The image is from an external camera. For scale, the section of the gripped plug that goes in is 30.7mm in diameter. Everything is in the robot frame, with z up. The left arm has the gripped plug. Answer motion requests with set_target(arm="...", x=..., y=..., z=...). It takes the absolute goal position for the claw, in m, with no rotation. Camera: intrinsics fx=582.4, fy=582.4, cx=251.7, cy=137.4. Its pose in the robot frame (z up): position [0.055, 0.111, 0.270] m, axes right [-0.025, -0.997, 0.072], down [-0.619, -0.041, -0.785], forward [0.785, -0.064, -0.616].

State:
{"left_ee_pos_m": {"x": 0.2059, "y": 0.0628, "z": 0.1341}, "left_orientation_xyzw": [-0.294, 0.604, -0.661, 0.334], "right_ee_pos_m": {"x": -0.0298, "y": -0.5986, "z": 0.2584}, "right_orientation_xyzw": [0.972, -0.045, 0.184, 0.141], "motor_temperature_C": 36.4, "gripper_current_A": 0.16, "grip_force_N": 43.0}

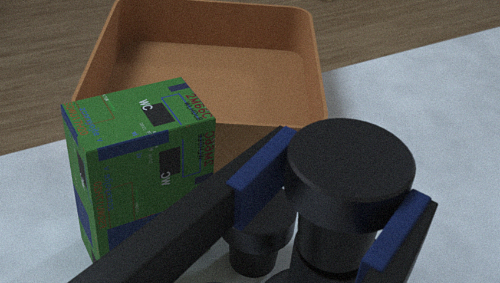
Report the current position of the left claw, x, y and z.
{"x": 0.2059, "y": 0.0628, "z": 0.1341}
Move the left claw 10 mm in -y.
set_target(arm="left", x=0.2059, y=0.0528, z=0.1341)
